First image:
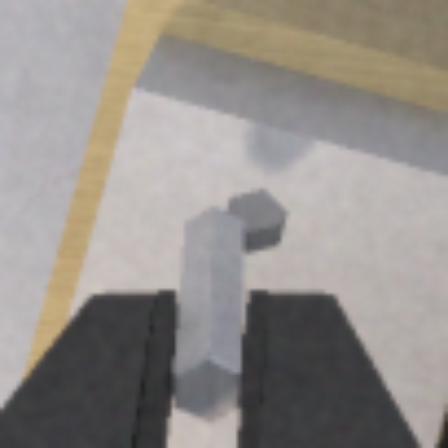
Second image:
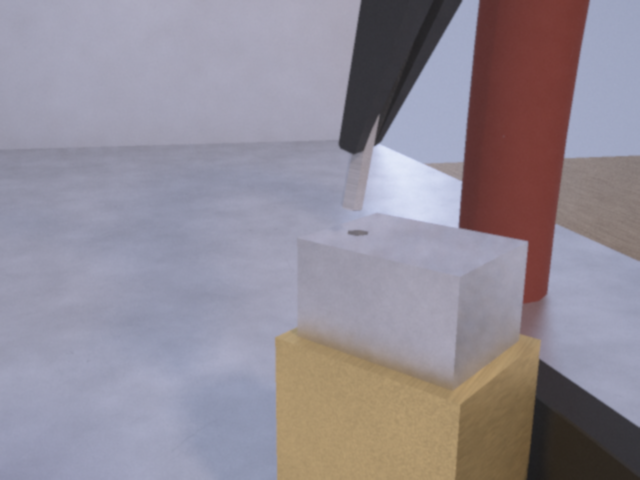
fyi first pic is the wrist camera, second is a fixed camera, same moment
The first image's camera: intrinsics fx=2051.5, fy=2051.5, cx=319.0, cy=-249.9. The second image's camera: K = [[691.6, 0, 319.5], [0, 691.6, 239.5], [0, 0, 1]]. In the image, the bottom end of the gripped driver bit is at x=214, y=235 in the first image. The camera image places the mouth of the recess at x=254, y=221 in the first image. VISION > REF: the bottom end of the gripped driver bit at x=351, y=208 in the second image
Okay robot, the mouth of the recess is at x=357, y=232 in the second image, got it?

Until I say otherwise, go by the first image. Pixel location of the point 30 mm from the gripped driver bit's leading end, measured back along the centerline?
x=208, y=386
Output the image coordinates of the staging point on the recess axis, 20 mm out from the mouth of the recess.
x=244, y=281
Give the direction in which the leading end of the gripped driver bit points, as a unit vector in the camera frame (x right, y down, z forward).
[-0.03, -0.19, 0.98]
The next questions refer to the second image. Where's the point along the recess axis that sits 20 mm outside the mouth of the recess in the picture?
x=359, y=166
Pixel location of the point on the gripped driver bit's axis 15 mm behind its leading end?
x=360, y=157
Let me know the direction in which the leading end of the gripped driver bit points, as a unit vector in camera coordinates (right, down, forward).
[-0.16, 0.94, 0.29]
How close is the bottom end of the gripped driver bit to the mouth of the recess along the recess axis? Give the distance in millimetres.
8.1 mm
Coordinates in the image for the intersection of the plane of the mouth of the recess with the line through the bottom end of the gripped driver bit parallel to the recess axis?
x=350, y=235
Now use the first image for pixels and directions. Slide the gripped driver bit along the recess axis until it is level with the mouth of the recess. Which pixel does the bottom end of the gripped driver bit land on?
x=220, y=213
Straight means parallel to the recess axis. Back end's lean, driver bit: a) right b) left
a
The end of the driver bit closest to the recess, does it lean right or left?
It leans left.
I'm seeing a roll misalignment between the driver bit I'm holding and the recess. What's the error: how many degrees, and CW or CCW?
16° CCW
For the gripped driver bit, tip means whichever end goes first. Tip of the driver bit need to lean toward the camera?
No
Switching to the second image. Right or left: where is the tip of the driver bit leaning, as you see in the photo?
left
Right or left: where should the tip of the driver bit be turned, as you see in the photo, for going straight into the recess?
right
